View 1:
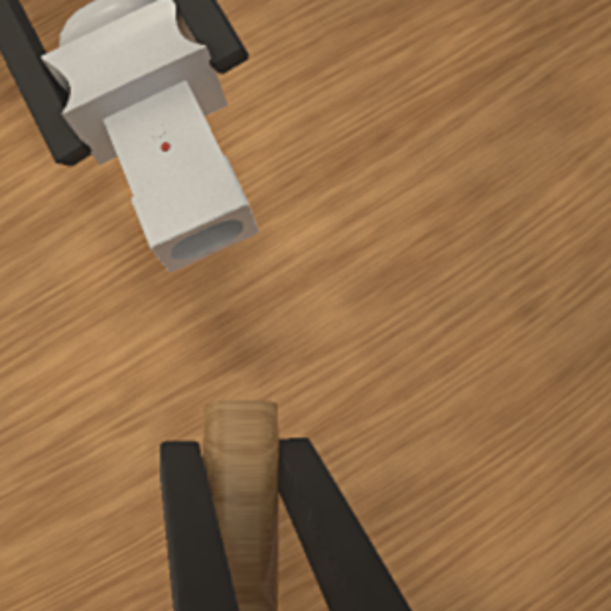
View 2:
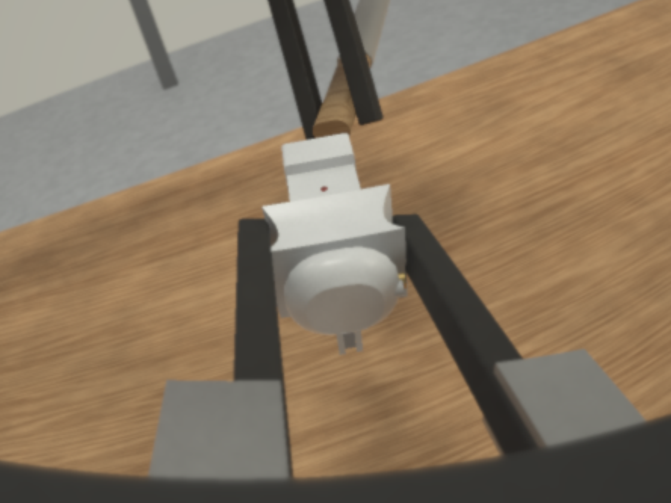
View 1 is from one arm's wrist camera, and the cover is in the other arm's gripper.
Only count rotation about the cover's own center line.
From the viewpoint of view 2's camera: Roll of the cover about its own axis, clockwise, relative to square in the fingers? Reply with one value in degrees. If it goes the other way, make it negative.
-11
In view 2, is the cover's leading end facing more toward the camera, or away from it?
Away
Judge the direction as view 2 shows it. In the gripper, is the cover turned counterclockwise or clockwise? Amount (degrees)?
Counterclockwise, 11 degrees
